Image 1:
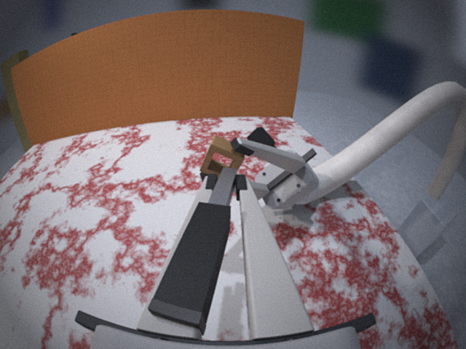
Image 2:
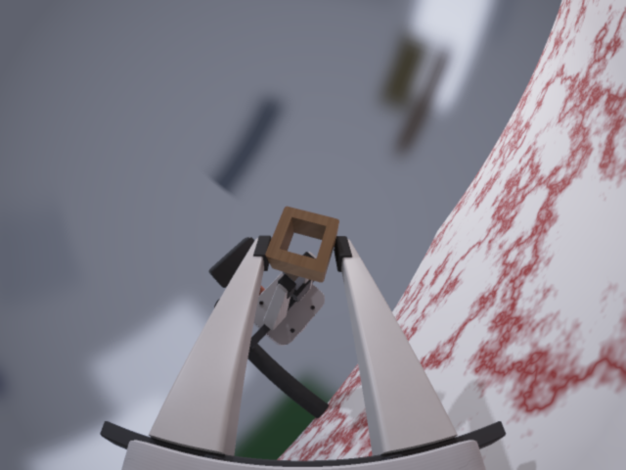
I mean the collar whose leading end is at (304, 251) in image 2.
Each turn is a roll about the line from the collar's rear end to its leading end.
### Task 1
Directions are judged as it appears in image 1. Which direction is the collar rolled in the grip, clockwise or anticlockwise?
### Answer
anticlockwise
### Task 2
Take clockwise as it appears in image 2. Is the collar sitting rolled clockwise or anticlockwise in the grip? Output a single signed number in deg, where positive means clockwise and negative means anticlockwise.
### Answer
17
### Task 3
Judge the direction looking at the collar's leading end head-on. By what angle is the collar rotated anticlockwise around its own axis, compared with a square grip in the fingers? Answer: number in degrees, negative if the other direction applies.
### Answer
17
